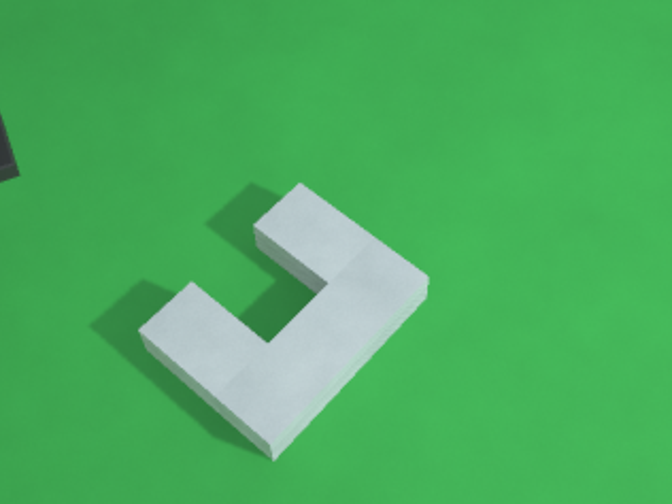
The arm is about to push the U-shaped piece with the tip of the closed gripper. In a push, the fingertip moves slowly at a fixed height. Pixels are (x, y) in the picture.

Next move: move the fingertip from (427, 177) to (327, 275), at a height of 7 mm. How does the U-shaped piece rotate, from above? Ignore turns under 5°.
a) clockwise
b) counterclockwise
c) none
c
